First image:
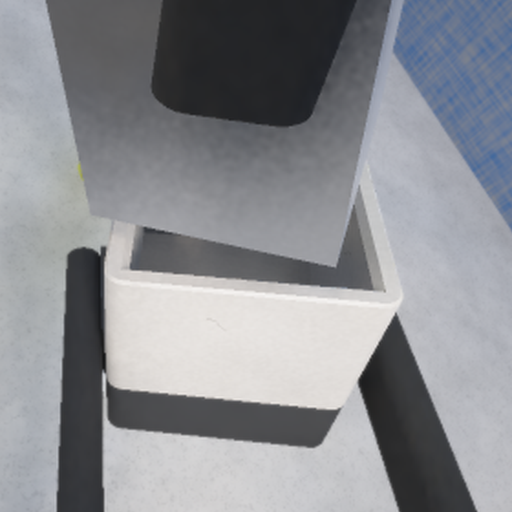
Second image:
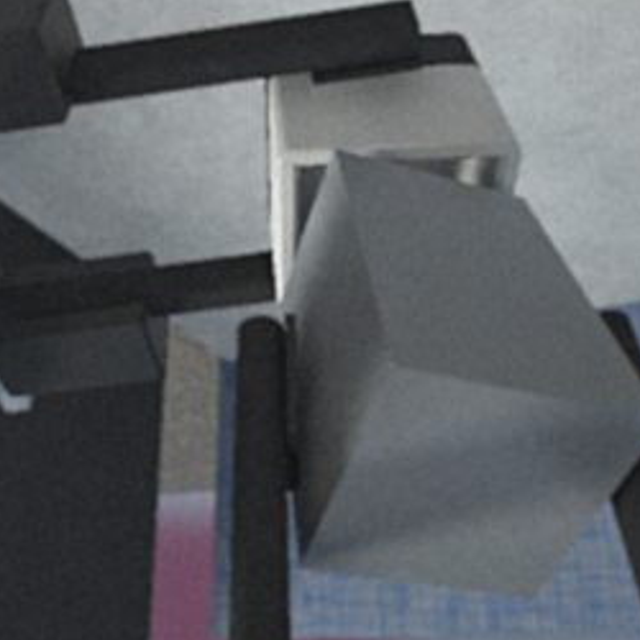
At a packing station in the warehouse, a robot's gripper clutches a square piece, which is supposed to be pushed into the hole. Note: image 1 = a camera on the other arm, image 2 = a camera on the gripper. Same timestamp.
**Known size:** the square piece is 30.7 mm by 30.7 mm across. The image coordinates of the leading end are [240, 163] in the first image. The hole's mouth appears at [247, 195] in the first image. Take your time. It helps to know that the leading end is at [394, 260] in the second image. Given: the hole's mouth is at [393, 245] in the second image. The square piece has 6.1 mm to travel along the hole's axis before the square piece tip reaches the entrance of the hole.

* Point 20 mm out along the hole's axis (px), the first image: [275, 65]
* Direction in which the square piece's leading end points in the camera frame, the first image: [0.11, 0.68, 0.73]
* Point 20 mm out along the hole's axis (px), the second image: [415, 329]
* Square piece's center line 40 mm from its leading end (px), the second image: [453, 436]
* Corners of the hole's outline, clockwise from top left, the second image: [299, 168], [501, 160], [471, 310], [298, 319]
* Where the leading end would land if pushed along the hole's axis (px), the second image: [388, 236]
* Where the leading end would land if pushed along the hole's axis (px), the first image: [234, 198]
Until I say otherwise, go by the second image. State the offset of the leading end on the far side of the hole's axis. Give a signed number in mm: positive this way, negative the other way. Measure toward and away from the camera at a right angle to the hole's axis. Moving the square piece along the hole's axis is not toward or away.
-2
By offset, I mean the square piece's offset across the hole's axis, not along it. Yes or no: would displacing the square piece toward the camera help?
No
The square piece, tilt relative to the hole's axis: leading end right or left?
Left
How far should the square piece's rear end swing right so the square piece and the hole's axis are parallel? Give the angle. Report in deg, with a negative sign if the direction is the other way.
-2
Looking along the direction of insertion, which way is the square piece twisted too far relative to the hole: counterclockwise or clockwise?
clockwise
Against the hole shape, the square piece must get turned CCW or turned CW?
CCW
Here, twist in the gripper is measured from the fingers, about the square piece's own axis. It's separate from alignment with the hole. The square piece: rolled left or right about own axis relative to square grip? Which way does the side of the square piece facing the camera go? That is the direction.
Right
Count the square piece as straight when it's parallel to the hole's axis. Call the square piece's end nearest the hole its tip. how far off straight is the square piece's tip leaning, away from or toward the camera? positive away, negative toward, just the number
+7°
